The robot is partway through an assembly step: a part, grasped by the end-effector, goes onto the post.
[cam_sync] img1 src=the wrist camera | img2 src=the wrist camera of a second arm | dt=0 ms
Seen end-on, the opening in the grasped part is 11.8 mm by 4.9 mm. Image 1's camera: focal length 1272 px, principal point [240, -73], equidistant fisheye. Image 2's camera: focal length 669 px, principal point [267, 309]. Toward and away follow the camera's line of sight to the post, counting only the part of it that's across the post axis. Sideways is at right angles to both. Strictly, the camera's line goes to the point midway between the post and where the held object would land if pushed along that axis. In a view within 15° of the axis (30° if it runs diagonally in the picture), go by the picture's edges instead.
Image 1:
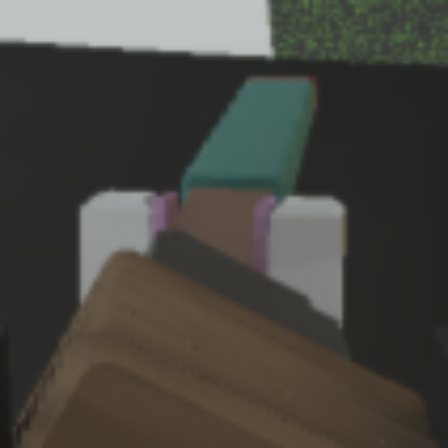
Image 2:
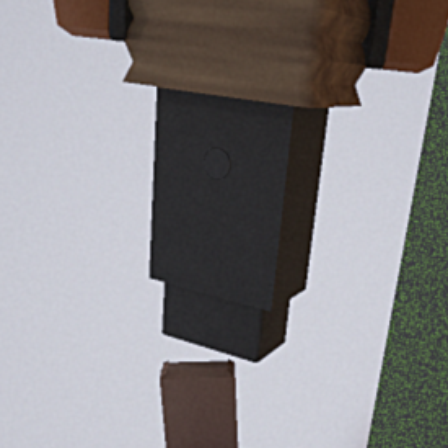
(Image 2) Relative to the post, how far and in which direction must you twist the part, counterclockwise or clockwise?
Twist it 28.1° counterclockwise.

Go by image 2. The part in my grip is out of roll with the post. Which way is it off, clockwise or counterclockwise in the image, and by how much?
Clockwise, by 28.1°.

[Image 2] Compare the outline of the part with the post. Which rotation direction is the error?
Clockwise

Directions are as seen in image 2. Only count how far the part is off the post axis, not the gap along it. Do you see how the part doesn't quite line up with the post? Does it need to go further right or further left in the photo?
It needs to go further left.

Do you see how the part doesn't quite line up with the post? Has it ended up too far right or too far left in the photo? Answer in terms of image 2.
It's ended up too far right.

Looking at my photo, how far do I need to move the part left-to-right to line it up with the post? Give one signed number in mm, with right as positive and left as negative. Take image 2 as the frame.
-4 mm

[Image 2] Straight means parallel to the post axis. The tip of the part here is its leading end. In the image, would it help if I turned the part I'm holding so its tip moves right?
Yes

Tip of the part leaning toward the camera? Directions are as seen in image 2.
Yes

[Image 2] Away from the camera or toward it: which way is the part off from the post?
away

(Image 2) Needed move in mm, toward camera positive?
1 mm

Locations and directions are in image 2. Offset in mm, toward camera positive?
-1 mm
